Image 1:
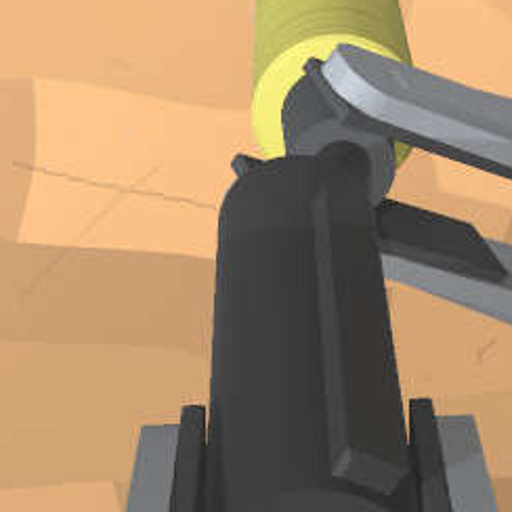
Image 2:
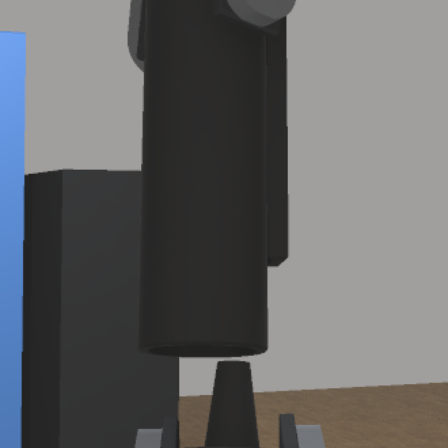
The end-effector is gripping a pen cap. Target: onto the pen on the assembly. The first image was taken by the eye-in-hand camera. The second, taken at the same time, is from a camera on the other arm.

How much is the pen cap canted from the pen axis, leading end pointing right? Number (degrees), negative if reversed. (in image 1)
-0.5
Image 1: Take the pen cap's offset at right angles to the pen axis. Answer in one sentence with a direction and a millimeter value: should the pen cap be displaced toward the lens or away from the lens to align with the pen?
It should be displaced 1 mm toward the lens.
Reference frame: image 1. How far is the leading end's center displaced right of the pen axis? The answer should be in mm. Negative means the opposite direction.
-5
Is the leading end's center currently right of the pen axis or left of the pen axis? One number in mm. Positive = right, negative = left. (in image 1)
-5
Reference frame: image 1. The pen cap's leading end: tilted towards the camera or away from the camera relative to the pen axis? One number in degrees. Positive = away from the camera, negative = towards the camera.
-1.6
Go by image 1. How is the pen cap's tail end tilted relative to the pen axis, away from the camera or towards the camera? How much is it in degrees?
Away, 1.6°
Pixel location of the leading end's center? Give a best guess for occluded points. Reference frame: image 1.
(296, 225)
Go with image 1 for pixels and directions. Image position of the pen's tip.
(345, 207)
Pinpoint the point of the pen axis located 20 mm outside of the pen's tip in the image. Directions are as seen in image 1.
(354, 304)
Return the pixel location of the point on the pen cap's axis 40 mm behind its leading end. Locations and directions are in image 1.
(308, 469)
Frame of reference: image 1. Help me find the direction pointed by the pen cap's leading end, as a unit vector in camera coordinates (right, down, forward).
[-0.02, -0.36, 0.93]
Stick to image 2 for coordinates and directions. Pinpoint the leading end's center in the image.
(202, 351)
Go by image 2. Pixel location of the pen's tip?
(233, 362)
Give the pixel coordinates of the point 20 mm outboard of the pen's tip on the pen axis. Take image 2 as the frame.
(236, 192)
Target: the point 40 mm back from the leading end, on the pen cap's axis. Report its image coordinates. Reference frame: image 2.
(205, 31)
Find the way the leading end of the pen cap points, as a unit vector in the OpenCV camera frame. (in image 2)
[0.00, 0.97, -0.25]
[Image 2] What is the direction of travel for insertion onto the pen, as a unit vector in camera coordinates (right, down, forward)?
[-0.02, 0.96, -0.28]
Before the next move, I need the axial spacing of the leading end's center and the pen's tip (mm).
2 mm
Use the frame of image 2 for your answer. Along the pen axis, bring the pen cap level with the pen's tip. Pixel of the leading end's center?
(202, 365)
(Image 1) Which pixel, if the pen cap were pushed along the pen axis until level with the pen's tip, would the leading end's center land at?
(296, 218)
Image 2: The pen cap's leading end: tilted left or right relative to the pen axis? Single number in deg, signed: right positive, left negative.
0.9
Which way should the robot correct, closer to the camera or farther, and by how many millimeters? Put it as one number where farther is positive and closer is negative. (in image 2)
-3 mm
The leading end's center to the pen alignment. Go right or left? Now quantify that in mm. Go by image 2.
Right, 4 mm
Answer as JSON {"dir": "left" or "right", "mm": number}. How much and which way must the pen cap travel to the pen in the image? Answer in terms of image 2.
{"dir": "right", "mm": 4}
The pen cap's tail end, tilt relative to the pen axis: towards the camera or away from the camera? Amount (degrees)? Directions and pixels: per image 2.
Towards, 1.4°
